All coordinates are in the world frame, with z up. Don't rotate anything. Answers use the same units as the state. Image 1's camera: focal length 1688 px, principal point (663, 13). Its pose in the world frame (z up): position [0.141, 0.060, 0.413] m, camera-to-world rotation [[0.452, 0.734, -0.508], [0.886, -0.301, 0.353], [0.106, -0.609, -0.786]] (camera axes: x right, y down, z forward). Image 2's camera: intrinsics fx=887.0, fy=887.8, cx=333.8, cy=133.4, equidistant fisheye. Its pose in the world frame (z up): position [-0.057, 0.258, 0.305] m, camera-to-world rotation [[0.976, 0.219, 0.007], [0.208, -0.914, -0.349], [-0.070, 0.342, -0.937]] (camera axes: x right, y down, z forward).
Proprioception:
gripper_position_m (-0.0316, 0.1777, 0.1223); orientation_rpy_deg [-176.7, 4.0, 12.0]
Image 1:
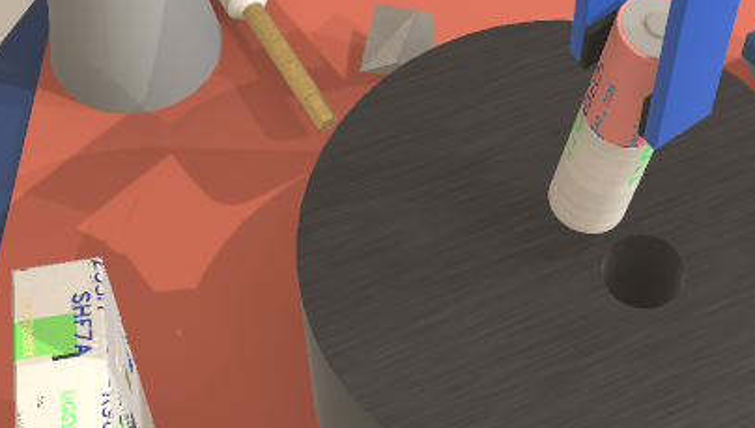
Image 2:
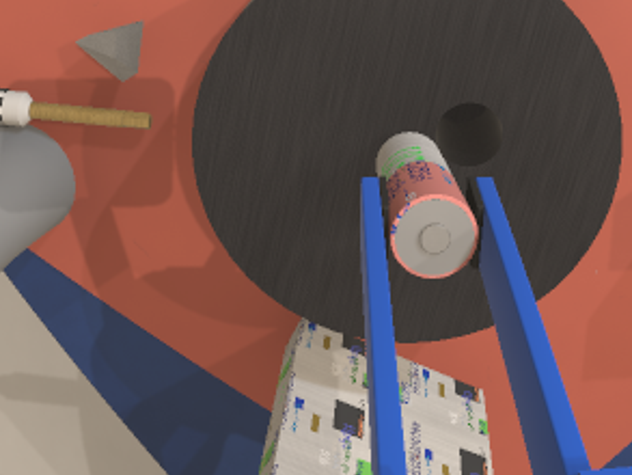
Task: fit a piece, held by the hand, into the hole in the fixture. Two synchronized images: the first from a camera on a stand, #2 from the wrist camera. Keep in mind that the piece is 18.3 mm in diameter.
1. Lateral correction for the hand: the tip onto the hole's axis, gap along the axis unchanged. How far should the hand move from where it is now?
(0.0161, 0.0080, 0.0000)
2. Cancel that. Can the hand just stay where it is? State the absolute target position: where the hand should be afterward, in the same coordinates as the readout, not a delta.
(-0.0316, 0.1777, 0.1223)
